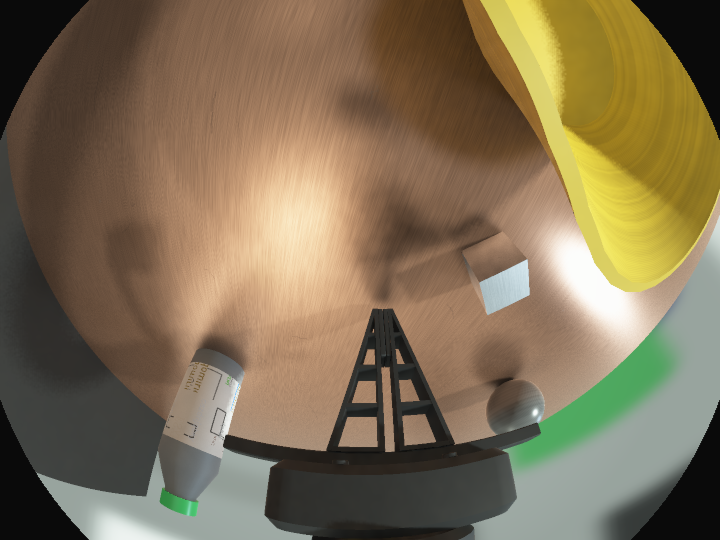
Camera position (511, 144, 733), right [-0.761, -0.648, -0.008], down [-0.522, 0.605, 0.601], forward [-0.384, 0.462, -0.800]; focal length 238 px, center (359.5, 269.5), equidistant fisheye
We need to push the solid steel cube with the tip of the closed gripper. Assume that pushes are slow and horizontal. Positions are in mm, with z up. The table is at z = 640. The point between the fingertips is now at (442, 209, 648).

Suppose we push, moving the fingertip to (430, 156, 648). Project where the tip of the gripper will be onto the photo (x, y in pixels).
(474, 266)

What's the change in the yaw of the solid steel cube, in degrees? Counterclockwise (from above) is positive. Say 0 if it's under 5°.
-31
